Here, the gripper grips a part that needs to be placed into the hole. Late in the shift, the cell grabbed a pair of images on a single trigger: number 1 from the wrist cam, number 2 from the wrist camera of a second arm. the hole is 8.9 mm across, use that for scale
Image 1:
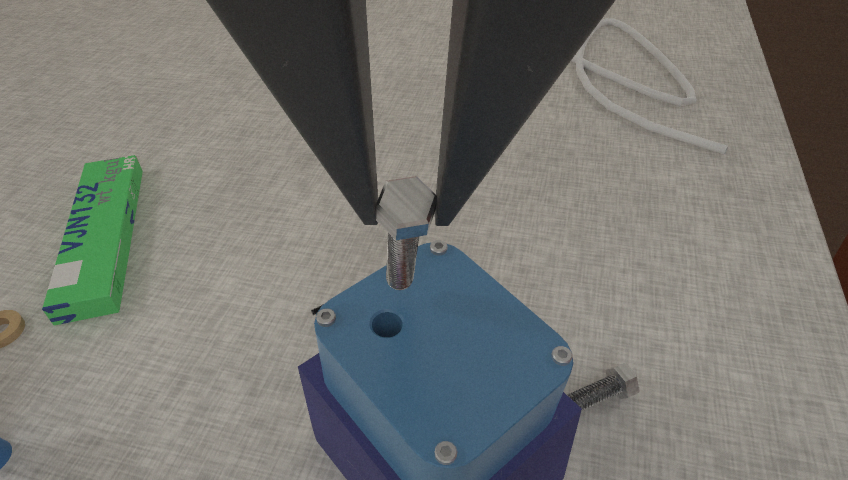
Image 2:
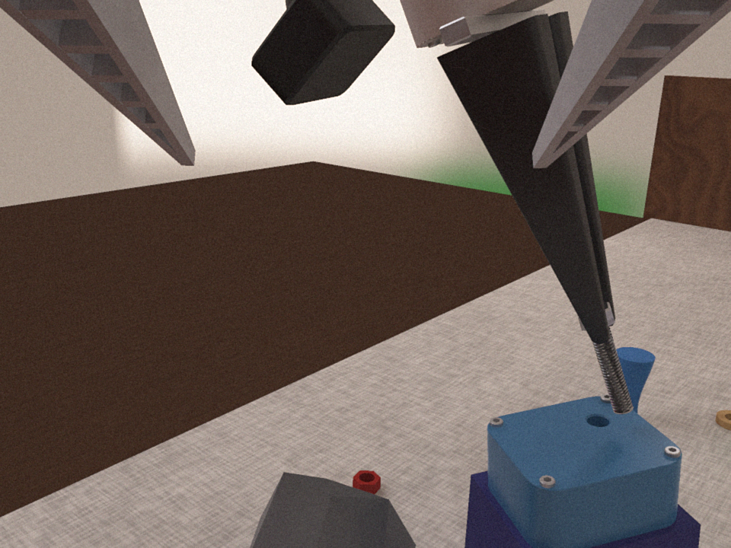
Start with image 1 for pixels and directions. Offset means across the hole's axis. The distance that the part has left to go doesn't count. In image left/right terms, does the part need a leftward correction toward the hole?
Yes

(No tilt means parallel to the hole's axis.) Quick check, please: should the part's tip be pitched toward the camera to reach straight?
Yes

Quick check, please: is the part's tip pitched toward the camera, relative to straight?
No

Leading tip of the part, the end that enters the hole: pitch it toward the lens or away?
Toward the lens

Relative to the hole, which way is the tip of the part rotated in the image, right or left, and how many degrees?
Left, 2 degrees

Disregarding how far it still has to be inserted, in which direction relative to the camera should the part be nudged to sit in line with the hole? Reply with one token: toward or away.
toward

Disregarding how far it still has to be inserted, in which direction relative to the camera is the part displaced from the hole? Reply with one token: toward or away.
away
